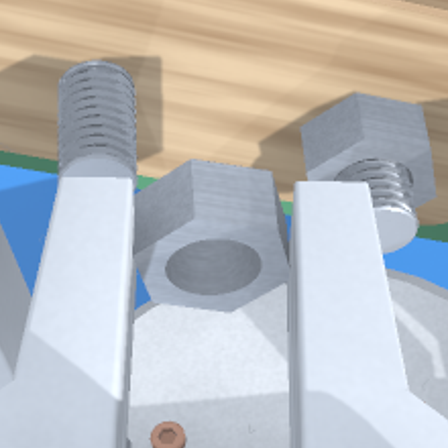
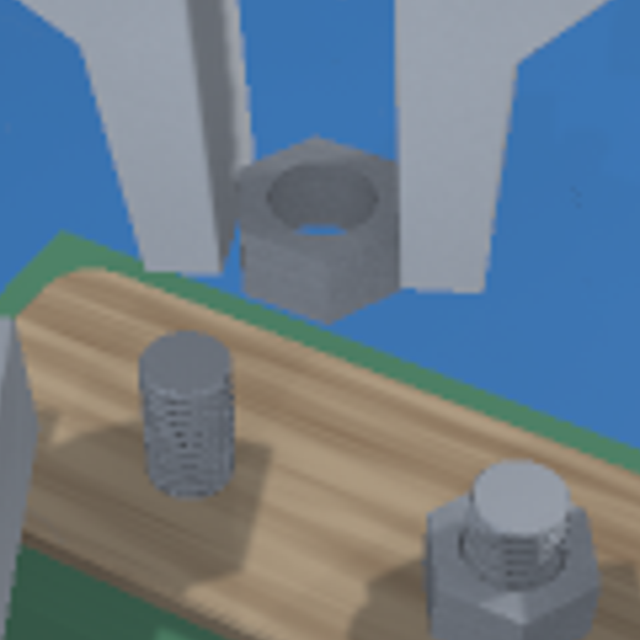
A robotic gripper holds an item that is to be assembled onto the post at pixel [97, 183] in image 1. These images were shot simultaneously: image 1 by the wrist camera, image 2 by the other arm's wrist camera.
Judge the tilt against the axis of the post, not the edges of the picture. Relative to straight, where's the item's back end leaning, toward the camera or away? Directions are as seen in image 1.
It's leaning away from the camera.
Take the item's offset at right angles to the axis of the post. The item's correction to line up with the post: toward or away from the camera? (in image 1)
Away
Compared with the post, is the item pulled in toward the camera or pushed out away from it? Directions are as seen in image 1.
Pulled in
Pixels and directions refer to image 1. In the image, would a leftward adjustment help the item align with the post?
Yes
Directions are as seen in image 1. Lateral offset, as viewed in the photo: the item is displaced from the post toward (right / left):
Right
